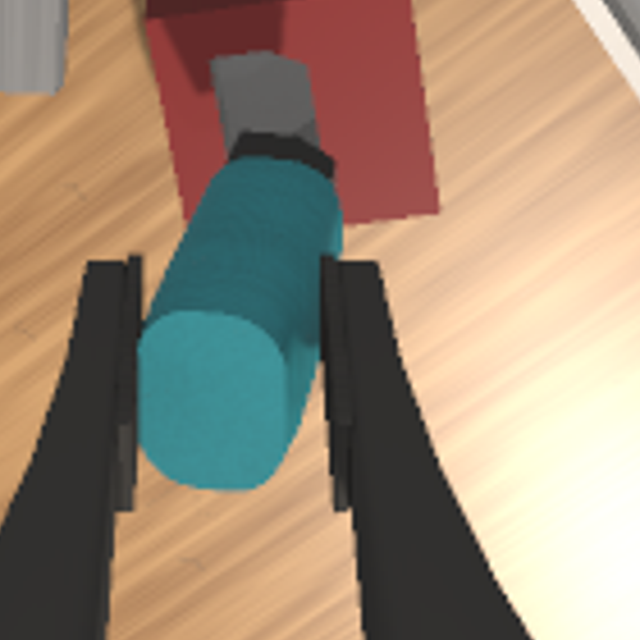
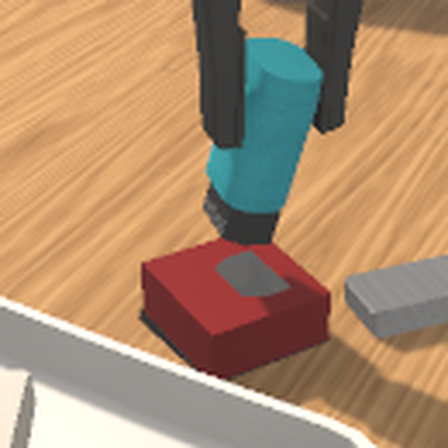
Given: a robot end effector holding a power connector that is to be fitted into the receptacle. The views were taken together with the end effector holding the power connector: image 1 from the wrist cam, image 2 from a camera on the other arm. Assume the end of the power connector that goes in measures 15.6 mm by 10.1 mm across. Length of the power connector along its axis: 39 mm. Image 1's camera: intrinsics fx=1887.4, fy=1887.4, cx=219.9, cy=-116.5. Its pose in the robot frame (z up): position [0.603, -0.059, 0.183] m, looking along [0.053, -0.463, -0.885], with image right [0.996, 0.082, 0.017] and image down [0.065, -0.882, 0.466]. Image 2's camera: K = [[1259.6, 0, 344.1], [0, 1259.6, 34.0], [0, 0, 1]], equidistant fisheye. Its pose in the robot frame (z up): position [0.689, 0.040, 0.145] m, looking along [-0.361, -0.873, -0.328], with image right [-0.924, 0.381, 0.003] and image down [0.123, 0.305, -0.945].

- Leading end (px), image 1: [288, 202]
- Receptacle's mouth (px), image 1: [267, 116]
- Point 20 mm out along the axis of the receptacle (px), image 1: [272, 215]
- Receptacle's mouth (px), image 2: [249, 275]
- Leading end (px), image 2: [233, 223]
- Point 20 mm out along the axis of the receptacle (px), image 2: [252, 193]
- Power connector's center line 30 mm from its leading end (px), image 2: [271, 97]
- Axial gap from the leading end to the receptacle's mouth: 10.7 mm
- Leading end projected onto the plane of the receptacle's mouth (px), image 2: [233, 266]
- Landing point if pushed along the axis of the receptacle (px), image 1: [284, 151]

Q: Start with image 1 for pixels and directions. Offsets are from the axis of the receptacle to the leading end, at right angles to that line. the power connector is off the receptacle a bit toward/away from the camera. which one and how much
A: away, 4.4 mm

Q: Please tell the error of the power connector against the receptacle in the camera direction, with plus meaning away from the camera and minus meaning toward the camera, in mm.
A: +4.4 mm

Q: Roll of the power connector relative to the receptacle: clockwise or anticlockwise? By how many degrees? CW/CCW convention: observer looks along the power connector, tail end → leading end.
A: Clockwise, 9.4°

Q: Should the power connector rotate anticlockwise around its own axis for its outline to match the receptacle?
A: Yes

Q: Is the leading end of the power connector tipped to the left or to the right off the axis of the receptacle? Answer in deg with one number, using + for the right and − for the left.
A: 11.4

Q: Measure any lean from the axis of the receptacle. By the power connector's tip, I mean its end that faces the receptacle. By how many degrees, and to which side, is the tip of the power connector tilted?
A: 11.4° to the right

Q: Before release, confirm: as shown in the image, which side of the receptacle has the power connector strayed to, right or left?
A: Right

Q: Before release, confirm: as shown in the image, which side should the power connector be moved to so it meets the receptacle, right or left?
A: Left

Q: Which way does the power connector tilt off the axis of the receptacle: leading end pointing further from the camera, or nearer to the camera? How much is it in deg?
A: Further, 5.9°

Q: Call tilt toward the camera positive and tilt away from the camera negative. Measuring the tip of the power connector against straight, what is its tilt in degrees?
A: -5.9°

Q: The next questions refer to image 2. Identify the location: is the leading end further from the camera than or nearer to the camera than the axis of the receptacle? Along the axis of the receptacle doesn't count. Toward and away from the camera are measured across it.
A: Further

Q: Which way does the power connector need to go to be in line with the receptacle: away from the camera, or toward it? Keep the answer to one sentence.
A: It needs to go toward the camera.
